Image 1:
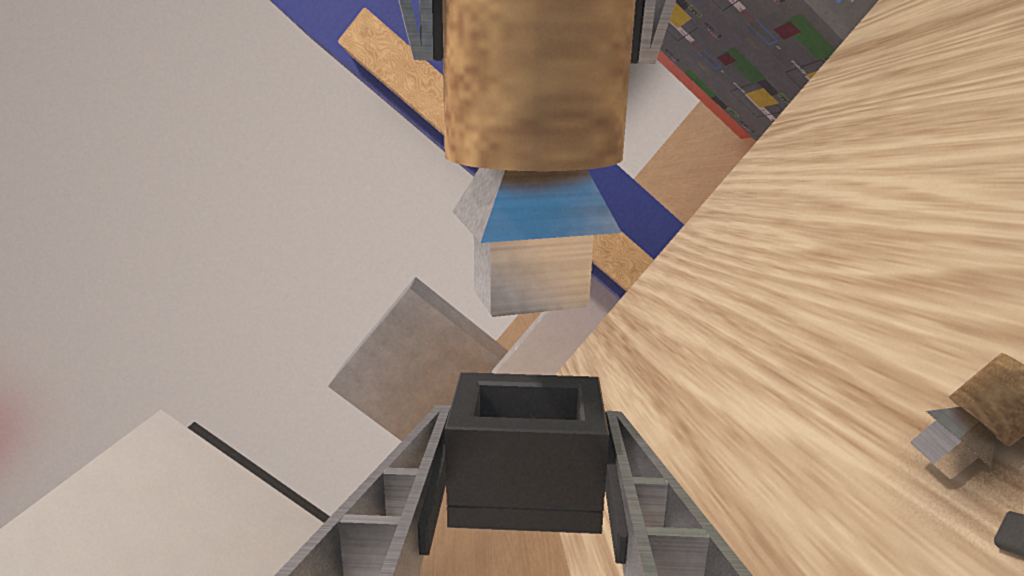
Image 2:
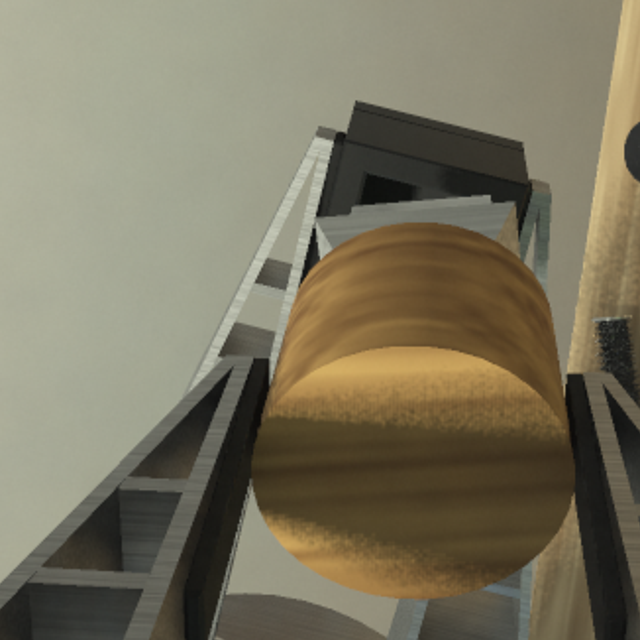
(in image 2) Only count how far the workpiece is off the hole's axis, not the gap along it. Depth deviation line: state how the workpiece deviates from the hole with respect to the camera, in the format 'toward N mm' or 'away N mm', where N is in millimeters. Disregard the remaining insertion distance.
toward 6 mm
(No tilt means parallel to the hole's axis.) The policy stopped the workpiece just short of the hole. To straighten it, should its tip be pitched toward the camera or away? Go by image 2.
Its tip should be pitched away from the camera.
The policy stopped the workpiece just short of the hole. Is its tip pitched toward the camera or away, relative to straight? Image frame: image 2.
Its tip is pitched toward the camera.
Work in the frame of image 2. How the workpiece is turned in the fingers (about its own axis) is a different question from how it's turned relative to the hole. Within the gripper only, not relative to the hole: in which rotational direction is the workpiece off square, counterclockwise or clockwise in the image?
Counterclockwise
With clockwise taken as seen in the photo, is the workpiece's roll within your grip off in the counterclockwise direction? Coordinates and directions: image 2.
Yes
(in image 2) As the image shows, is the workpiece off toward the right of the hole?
Yes
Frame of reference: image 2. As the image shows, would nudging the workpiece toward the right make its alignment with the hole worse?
Yes
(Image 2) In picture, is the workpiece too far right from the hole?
Yes
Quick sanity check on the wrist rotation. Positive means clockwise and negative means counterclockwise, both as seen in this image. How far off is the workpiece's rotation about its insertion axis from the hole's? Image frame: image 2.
-20°
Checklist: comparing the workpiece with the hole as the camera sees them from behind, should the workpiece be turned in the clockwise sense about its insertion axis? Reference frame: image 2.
Yes
